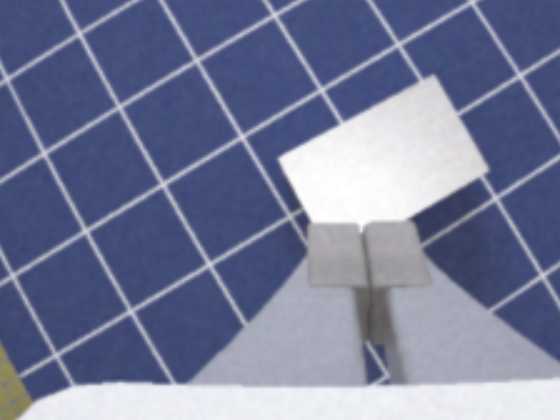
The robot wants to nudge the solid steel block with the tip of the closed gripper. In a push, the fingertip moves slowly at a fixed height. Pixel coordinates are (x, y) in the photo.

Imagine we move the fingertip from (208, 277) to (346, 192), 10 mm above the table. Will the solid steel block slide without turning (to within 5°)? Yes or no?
Yes
